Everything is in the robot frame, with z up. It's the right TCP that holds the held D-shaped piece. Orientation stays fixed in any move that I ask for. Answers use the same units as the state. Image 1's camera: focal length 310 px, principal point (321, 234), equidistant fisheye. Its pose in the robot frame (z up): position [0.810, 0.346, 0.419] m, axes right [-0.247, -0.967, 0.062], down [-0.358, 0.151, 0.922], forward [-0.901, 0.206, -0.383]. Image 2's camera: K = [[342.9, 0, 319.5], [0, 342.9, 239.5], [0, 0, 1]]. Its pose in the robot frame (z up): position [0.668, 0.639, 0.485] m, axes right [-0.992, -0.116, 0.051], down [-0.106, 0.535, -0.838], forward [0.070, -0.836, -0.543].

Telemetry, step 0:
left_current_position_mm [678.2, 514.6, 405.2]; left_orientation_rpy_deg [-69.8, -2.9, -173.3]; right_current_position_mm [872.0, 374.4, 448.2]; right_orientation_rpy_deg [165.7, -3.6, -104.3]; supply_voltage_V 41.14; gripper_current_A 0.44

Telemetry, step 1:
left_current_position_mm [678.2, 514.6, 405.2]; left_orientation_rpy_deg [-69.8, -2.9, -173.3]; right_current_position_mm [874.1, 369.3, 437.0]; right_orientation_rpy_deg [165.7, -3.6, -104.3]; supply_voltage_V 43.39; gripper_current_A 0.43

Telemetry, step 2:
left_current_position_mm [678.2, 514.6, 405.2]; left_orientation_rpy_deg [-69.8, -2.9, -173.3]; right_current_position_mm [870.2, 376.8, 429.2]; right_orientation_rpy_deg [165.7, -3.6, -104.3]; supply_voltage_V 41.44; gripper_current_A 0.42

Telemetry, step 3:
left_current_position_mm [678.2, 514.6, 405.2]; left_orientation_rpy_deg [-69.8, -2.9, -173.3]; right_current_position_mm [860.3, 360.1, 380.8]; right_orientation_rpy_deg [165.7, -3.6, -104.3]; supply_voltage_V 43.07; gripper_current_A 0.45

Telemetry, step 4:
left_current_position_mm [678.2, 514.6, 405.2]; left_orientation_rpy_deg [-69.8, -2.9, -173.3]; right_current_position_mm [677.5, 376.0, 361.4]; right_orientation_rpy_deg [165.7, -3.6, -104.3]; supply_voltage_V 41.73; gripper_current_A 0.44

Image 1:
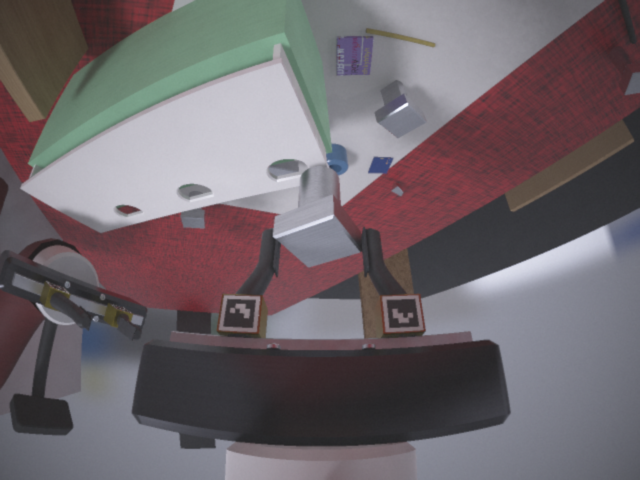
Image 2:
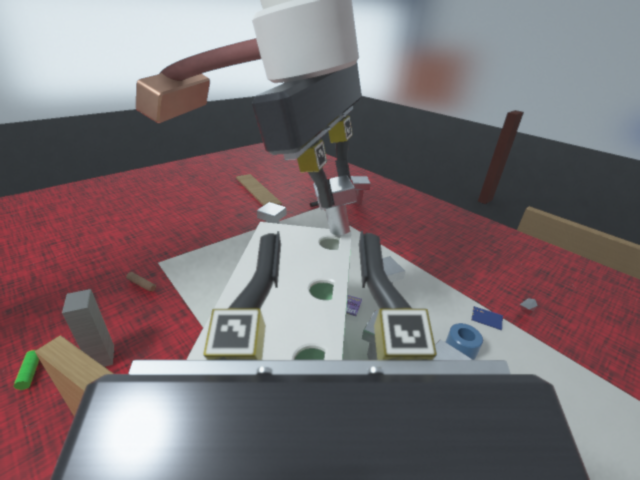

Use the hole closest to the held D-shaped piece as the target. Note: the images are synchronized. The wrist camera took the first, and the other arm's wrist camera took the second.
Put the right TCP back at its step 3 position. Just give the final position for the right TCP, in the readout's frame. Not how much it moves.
[860.3, 360.1, 380.8]

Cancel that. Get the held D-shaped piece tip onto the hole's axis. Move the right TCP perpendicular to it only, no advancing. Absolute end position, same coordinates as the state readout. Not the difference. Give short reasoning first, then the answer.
Now at [677.5, 376.0, 361.4]
Move by [7.0, 15.4, 0.0]
x: 677.5 + 7.0 = 684.5
y: 376.0 + 15.4 = 391.4
z: 361.4 + 0.0 = 361.4
Answer: [684.5, 391.4, 361.4]
